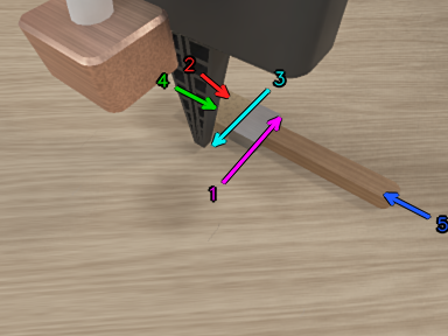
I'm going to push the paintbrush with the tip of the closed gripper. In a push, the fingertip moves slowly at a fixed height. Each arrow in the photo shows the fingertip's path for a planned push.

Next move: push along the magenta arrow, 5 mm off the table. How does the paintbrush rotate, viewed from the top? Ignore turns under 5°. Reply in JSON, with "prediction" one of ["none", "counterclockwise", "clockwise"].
{"prediction": "clockwise"}
